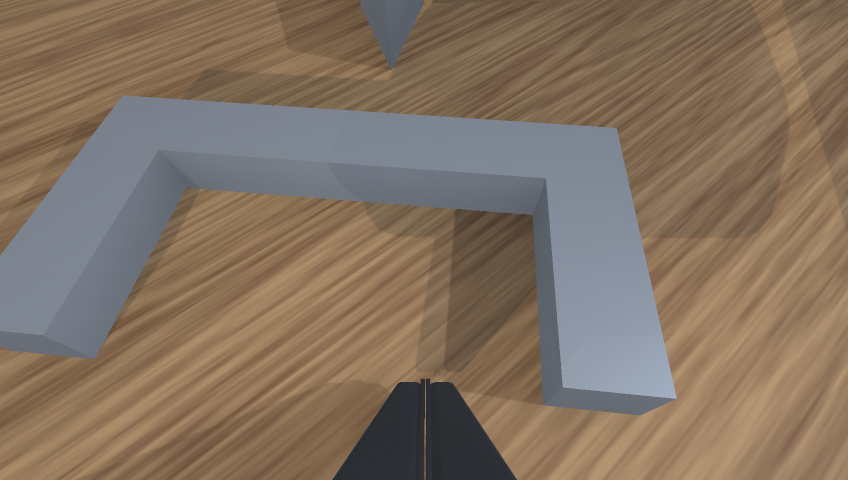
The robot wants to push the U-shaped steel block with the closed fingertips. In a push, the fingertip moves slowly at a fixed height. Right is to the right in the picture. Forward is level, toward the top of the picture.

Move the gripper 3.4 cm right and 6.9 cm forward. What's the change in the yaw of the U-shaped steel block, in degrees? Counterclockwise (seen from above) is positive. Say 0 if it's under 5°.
19
